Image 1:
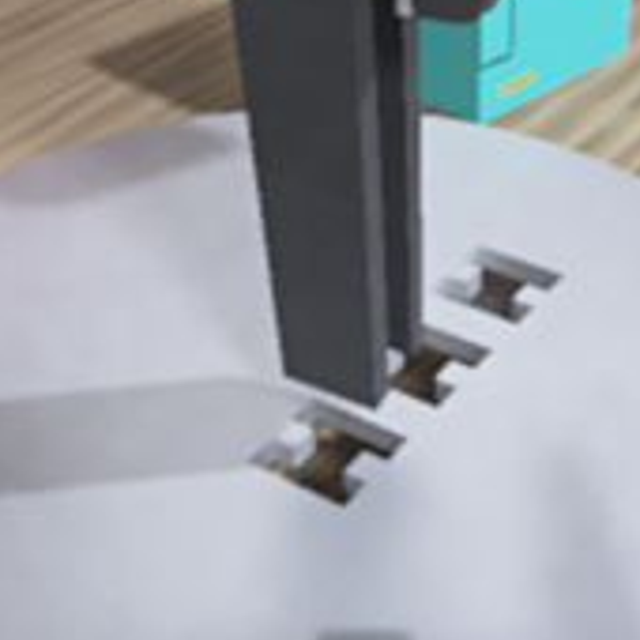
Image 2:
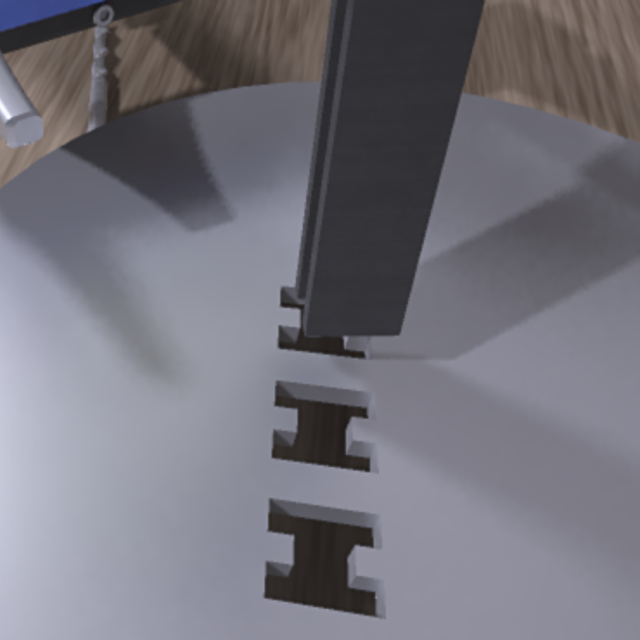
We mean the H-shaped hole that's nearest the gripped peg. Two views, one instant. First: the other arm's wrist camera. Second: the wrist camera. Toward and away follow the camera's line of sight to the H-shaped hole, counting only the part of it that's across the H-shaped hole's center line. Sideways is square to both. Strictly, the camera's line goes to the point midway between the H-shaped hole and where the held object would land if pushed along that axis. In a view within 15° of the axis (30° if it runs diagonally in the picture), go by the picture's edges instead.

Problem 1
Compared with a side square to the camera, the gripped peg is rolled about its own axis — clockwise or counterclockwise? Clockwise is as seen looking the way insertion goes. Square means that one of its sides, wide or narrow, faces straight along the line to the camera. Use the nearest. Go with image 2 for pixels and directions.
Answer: Counterclockwise
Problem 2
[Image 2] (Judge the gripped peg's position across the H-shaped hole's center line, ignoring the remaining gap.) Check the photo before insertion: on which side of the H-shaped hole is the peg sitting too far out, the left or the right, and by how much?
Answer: The right, 2.6 mm
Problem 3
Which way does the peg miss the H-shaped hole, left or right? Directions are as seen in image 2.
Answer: right
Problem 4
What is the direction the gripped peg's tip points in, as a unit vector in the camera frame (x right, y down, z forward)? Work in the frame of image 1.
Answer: [0.07, 0.57, 0.82]
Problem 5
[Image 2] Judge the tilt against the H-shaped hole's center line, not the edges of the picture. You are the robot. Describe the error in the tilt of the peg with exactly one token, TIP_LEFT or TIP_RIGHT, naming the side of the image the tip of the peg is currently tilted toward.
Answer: TIP_RIGHT
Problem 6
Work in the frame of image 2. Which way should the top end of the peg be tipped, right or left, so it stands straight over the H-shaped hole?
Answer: It should be tipped right.
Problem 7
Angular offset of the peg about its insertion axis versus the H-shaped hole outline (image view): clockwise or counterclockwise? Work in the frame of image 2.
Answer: counterclockwise
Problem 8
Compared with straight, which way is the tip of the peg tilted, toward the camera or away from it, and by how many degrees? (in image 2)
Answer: Toward the camera, 8°
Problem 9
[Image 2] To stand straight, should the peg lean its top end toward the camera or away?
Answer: toward
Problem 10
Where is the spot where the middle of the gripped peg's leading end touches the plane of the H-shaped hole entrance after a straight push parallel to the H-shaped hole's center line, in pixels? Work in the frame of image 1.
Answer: (356, 415)
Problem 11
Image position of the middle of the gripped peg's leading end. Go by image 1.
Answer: (354, 361)
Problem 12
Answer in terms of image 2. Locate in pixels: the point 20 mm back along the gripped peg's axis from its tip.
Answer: (364, 201)
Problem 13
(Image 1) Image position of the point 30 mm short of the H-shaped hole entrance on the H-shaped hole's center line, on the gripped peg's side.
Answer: (319, 275)
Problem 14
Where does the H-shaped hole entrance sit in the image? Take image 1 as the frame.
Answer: (328, 450)
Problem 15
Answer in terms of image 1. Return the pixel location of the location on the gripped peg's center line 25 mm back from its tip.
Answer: (344, 232)
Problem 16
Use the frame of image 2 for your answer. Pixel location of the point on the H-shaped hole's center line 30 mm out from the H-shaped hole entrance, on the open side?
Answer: (370, 181)
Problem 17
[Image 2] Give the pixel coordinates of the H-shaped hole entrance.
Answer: (324, 321)
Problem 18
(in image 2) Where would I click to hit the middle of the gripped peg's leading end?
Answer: (344, 313)
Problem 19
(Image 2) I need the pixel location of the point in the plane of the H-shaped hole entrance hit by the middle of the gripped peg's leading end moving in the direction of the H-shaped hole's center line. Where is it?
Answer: (329, 354)
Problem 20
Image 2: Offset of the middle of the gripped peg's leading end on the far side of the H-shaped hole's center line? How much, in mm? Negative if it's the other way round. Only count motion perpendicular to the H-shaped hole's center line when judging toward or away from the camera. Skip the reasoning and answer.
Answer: -7.7
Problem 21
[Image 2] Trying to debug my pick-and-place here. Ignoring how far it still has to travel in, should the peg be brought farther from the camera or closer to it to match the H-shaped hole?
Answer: Farther
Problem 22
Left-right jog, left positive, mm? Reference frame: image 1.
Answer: 4.1 mm
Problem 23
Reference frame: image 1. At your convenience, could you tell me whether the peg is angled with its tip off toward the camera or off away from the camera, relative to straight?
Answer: Away
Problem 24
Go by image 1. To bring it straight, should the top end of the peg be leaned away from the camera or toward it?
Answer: Lean it 11 degrees away from the camera.
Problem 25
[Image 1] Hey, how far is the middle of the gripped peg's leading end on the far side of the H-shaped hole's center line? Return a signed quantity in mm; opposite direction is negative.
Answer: 7.0
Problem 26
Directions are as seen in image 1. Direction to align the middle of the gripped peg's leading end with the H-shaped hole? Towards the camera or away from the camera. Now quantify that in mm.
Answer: 7.0 mm towards
